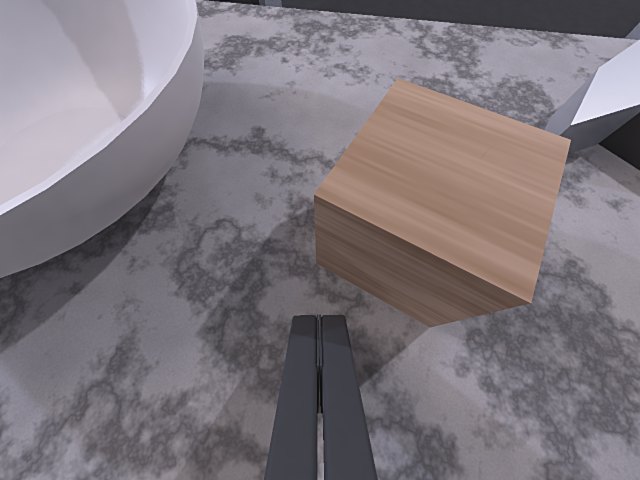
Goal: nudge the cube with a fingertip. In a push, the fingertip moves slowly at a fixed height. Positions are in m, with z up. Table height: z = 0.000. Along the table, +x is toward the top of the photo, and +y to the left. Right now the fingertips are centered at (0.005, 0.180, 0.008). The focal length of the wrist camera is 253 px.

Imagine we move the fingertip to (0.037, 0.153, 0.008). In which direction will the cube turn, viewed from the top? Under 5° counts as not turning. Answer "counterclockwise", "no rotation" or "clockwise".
no rotation

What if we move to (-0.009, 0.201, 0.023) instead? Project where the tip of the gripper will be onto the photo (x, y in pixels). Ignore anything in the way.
(256, 378)

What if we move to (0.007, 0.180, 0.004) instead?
(319, 330)
